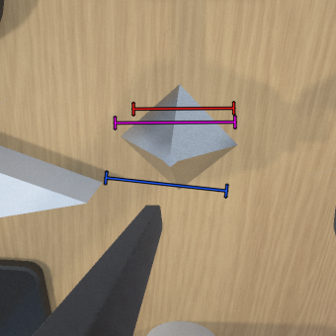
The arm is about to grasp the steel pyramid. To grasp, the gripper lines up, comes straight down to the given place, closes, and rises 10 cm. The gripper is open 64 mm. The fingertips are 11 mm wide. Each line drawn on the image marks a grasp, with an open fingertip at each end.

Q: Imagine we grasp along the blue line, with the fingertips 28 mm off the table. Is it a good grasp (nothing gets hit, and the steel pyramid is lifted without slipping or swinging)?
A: No
